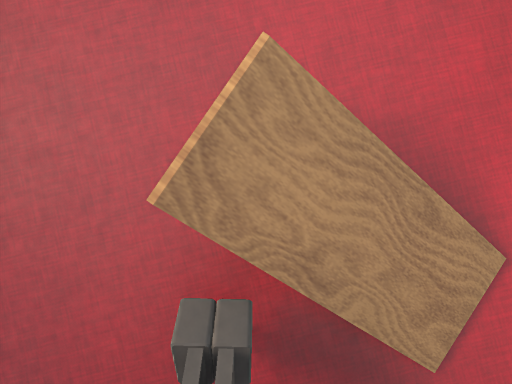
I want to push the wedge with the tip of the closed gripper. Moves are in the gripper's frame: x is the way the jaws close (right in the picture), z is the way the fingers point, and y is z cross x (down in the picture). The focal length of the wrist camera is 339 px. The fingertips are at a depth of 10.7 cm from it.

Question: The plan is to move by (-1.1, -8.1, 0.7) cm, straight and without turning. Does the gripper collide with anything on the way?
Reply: Yes.

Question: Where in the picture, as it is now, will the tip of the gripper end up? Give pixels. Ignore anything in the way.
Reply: (147, 34)

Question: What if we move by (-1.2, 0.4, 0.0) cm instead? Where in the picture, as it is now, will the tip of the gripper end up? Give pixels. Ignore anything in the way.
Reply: (179, 325)
